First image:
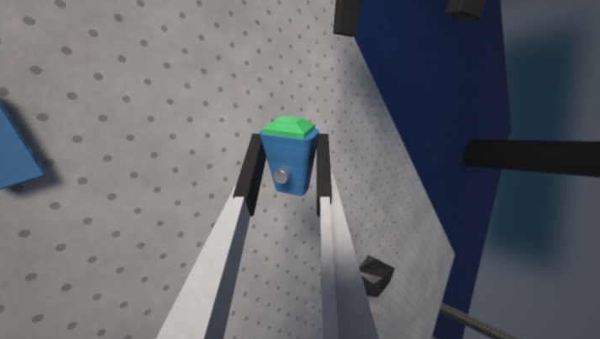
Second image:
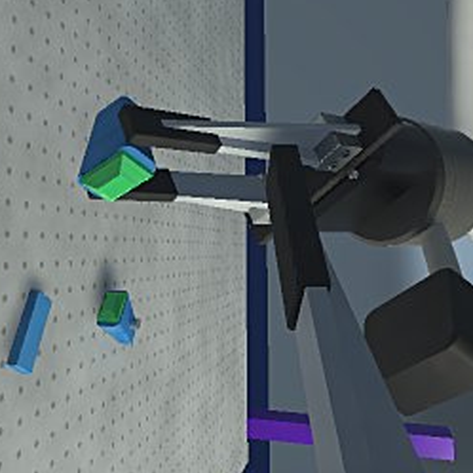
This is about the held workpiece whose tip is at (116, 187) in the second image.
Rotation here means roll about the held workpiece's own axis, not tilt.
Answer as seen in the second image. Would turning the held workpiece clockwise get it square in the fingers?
No
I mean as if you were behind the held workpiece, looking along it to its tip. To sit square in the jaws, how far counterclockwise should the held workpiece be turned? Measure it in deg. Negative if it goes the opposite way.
-20
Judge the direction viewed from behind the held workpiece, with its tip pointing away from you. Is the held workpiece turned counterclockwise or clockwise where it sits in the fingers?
Counterclockwise
